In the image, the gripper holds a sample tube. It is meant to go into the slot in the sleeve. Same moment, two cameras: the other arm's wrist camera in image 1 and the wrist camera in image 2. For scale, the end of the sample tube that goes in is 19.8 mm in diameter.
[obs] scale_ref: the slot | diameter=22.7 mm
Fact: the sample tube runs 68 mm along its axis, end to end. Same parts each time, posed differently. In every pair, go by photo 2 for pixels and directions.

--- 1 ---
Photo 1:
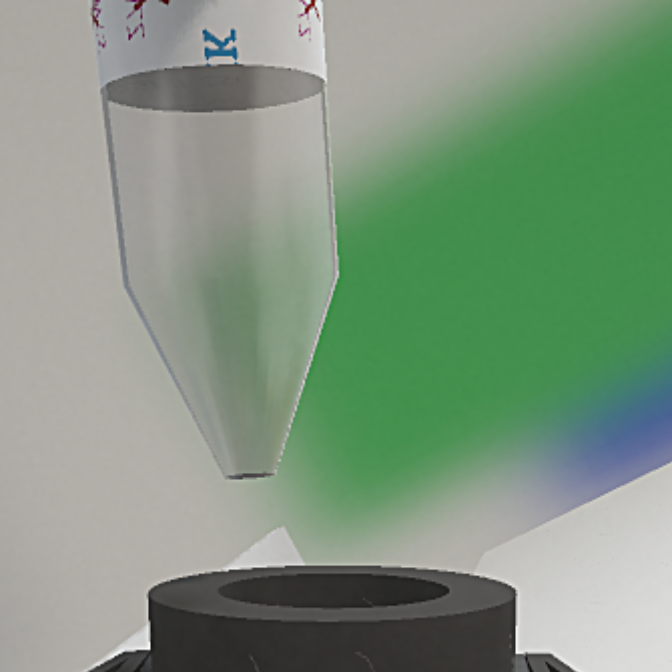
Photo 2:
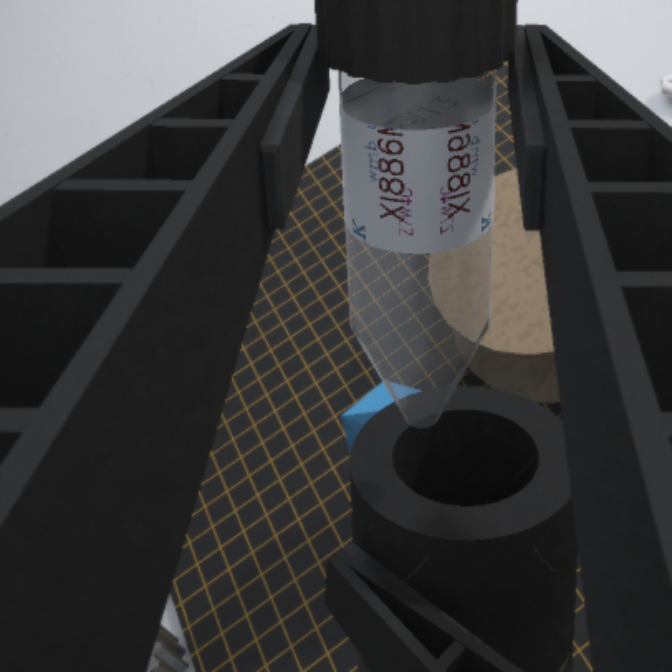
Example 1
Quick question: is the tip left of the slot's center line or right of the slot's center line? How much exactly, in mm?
left, 6.5 mm

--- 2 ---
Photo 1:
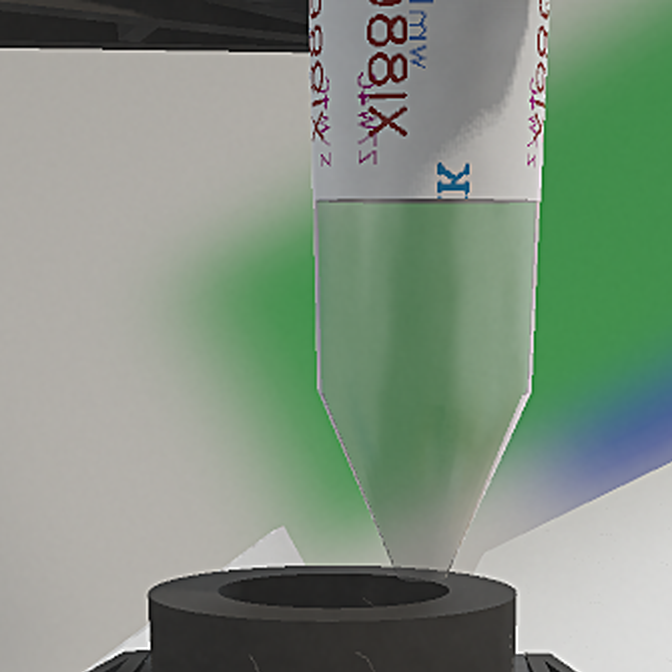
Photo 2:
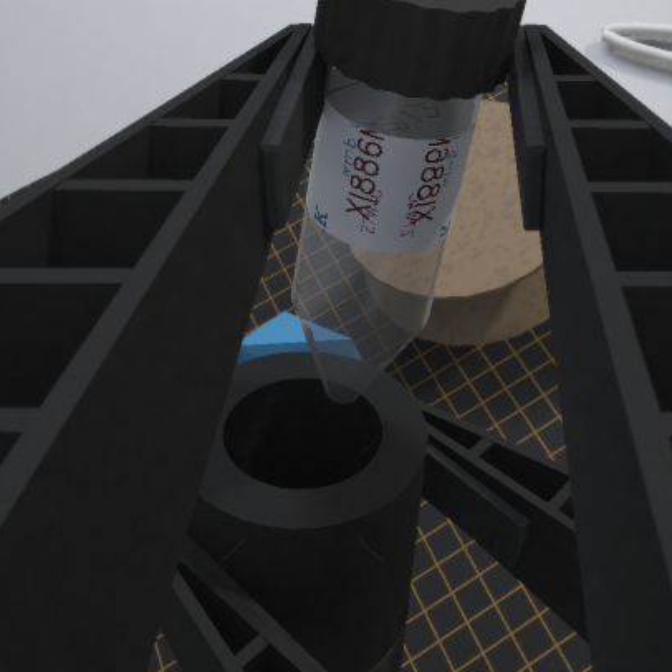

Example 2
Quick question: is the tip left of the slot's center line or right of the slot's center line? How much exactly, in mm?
right, 5.3 mm

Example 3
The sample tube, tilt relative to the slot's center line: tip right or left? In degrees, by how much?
left, 5°

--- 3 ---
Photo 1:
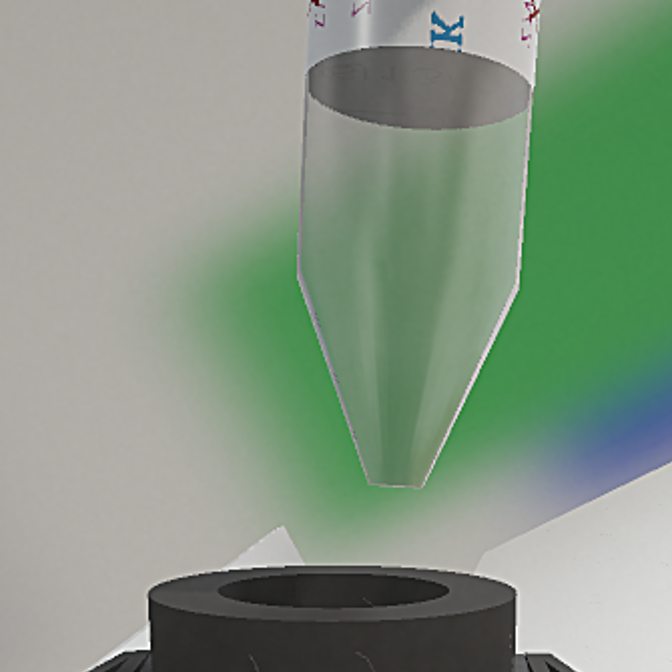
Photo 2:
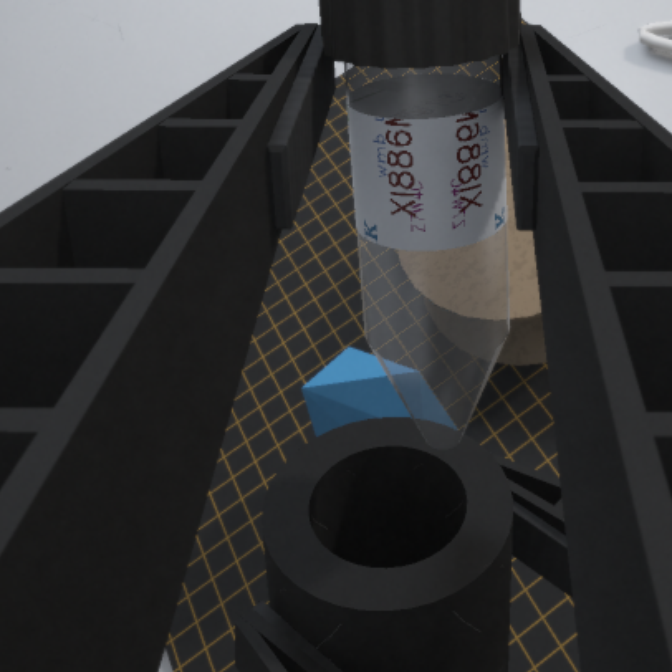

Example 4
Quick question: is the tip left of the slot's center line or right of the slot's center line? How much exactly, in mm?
right, 8.0 mm

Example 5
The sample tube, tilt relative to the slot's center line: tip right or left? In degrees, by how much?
right, 2°

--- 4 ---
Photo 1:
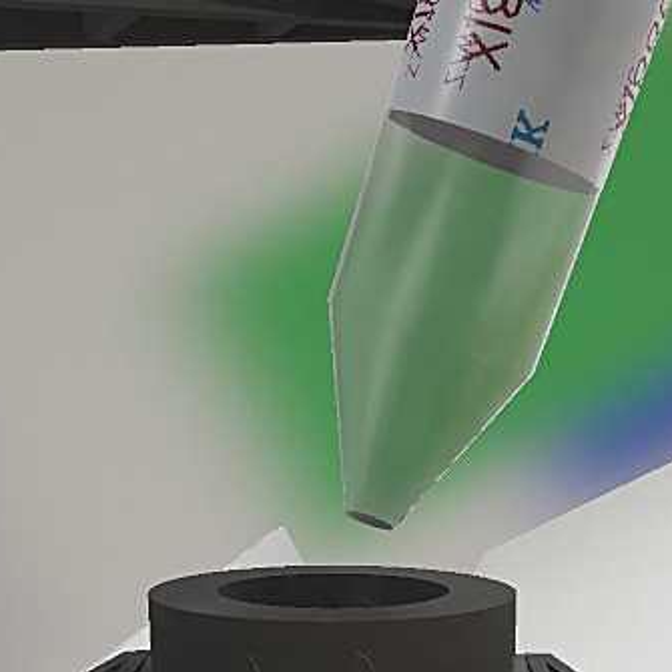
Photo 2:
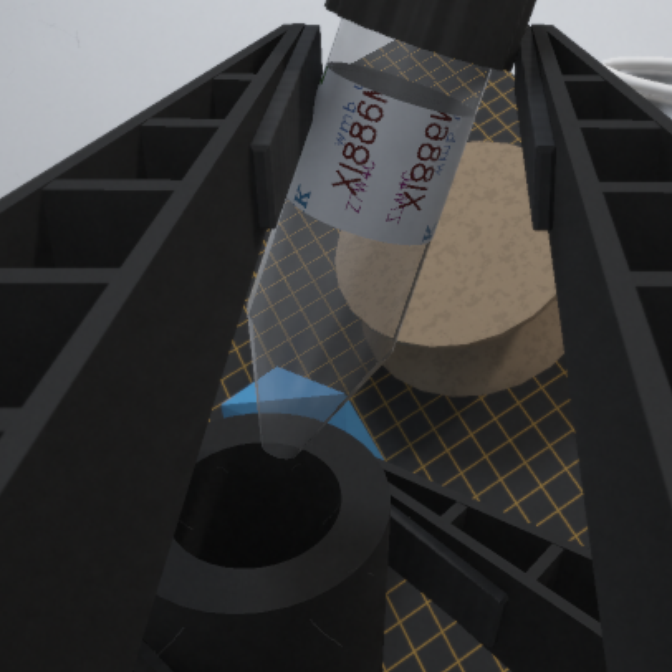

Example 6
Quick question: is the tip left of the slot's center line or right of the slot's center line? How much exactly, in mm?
right, 3.1 mm

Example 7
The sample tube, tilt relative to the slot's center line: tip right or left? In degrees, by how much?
left, 17°

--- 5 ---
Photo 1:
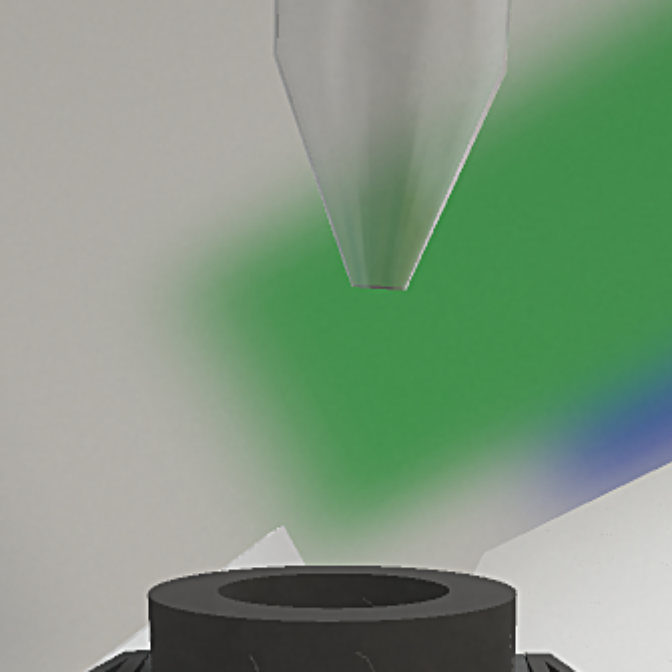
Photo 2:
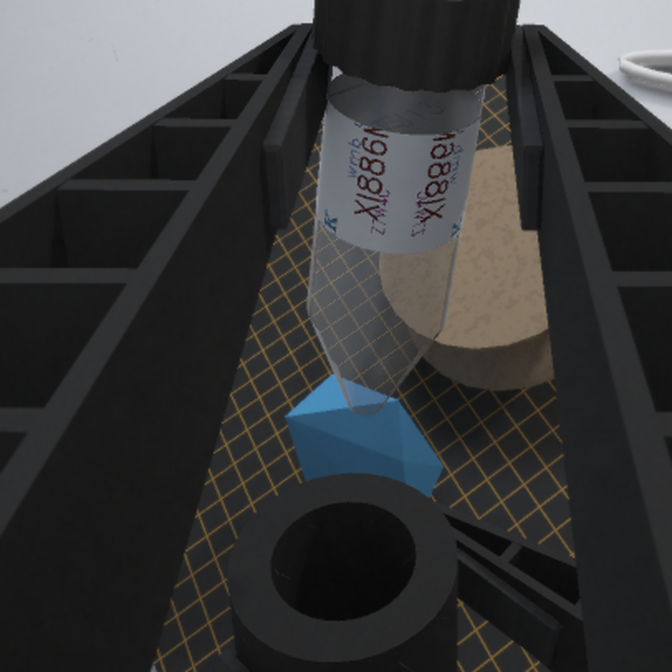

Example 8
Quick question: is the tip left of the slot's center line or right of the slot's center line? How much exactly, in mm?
right, 4.3 mm

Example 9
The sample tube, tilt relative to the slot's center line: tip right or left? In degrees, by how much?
left, 8°

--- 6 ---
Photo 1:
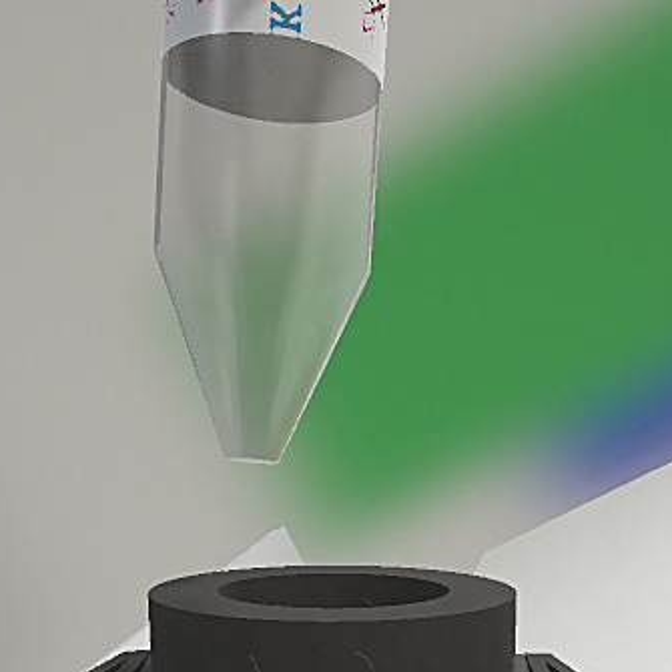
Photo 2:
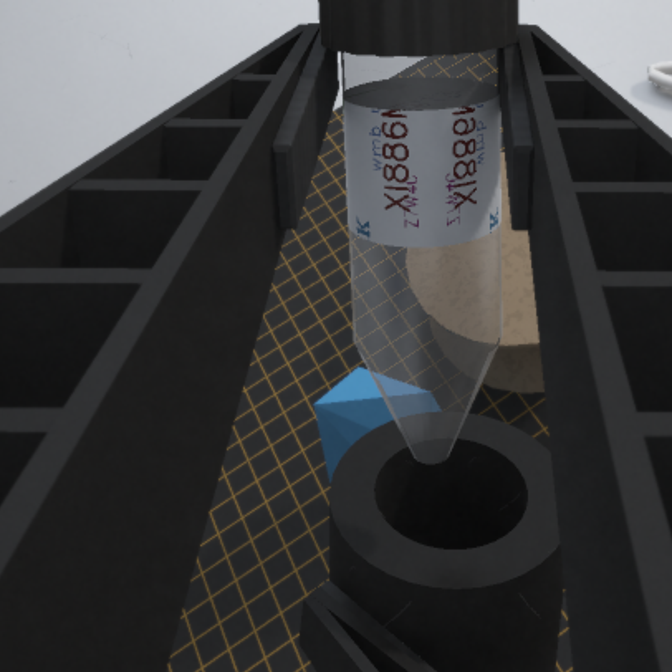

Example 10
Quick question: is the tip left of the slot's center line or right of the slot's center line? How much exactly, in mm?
left, 3.1 mm

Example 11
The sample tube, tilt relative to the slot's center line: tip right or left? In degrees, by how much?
right, 4°
